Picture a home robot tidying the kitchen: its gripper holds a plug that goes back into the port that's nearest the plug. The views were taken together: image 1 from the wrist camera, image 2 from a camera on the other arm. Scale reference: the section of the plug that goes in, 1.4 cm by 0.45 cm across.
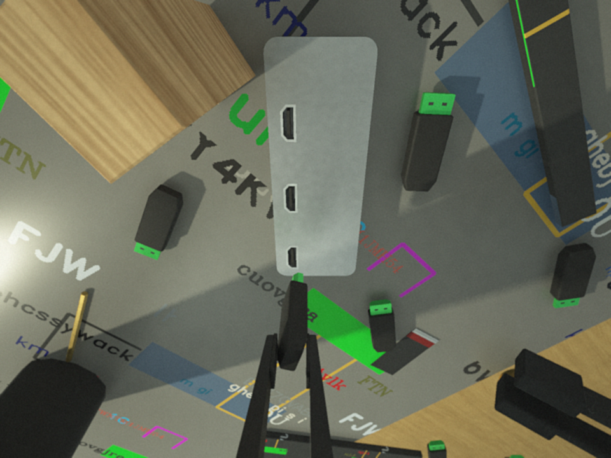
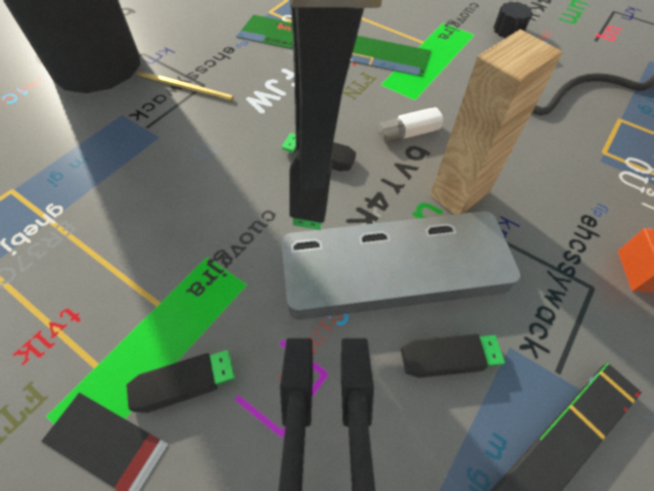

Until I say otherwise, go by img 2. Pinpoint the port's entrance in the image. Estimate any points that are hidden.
(306, 245)
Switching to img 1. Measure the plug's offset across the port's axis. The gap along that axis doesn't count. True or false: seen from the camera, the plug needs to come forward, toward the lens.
False
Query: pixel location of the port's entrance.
(292, 257)
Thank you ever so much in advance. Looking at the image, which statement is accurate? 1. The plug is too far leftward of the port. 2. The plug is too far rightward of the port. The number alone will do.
2
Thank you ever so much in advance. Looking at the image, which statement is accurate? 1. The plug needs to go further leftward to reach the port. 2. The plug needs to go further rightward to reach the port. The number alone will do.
1
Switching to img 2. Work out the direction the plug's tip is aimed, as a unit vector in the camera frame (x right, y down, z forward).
[-0.08, 0.54, 0.84]
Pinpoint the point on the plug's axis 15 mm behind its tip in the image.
(308, 205)
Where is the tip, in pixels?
(307, 224)
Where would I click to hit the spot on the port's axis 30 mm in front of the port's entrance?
(304, 211)
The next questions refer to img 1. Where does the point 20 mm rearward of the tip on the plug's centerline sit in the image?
(293, 309)
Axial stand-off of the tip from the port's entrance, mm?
23 mm
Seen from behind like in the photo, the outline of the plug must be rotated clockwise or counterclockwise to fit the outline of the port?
counterclockwise
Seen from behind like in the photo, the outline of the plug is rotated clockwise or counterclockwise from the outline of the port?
clockwise
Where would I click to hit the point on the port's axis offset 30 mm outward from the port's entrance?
(289, 293)
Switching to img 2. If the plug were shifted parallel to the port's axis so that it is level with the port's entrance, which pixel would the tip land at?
(308, 249)
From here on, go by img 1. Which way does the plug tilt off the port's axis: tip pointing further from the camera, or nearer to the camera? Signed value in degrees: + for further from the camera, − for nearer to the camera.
4
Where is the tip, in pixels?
(295, 282)
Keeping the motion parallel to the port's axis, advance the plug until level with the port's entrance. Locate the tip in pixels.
(296, 256)
